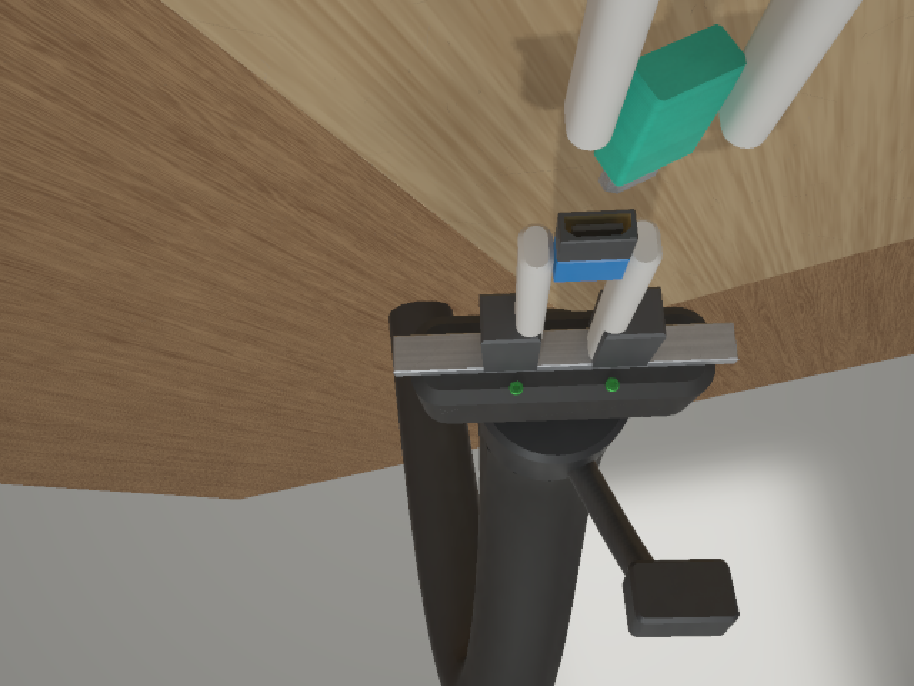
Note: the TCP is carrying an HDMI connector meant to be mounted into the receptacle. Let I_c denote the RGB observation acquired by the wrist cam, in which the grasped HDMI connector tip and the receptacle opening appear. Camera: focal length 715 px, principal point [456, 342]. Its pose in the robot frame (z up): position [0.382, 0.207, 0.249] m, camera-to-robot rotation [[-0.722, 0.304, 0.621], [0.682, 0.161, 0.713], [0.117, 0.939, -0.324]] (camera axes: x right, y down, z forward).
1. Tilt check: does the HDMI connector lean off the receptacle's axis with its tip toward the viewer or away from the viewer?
toward

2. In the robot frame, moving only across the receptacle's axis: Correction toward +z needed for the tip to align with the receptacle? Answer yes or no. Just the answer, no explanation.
yes

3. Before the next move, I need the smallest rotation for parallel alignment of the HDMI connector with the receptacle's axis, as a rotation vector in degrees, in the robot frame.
[-1, 1, 7]

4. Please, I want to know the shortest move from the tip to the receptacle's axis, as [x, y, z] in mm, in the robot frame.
[5.8, -4.6, 6.9]

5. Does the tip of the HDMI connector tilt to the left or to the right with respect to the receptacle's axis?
left

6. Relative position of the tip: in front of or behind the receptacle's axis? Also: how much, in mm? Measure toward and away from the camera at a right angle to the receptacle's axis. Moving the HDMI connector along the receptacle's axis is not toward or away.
behind, 9.4 mm

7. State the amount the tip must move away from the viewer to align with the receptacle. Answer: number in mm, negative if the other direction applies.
-9.4

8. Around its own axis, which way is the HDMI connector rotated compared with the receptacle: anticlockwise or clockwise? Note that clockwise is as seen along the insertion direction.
anticlockwise

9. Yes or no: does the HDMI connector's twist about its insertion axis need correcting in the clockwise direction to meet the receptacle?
Yes

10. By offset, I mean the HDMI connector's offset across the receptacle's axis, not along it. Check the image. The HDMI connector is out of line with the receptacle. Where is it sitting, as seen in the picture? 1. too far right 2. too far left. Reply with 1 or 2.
1

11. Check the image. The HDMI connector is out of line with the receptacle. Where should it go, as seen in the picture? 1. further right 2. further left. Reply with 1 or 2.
2
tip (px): [630, 177]
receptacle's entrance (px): [597, 225]
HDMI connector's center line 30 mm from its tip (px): [679, 83]
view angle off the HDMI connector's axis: 36.1 degrees
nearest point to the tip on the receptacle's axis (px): [602, 210]
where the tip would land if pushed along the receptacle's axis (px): [625, 193]
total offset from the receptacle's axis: 10.1 mm
